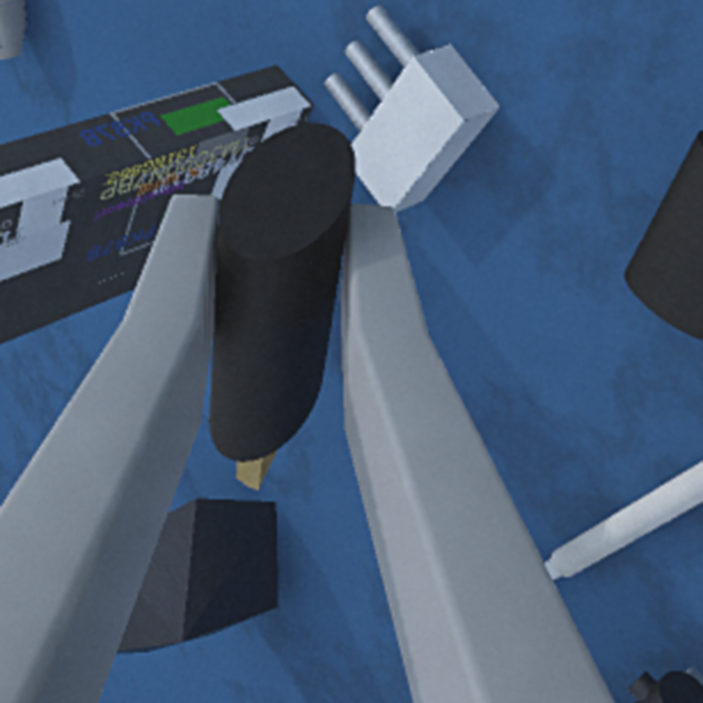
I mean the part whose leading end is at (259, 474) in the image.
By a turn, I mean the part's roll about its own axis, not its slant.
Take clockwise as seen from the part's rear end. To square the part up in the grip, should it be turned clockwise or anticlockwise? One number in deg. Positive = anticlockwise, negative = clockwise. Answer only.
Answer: 20
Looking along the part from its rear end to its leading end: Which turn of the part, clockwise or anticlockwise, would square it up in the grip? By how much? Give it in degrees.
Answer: Anticlockwise, 20°
